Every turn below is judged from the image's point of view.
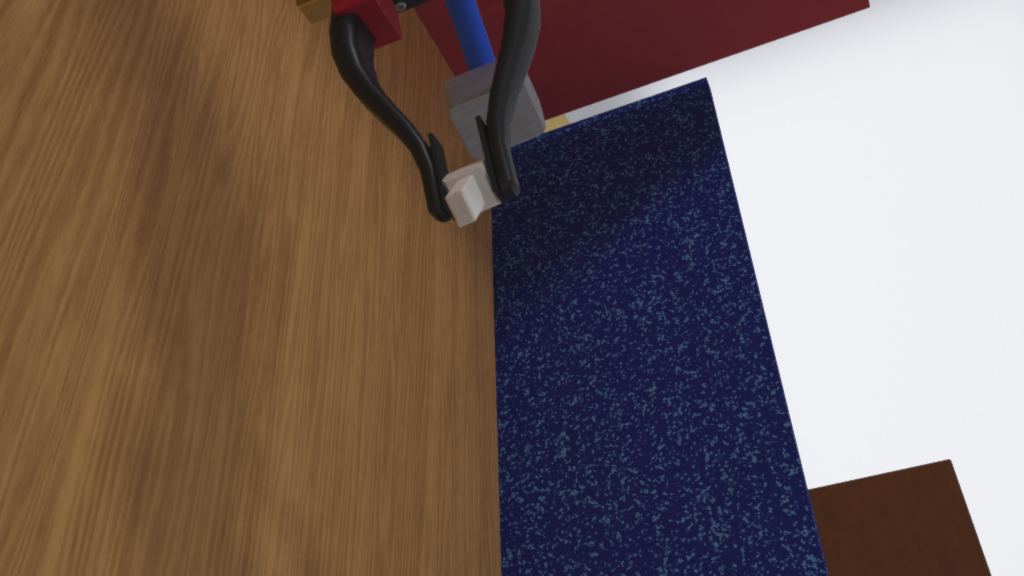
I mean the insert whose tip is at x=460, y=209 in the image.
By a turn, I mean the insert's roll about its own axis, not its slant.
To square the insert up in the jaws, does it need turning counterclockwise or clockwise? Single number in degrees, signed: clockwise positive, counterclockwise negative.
4
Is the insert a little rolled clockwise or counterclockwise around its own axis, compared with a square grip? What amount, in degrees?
4° counterclockwise
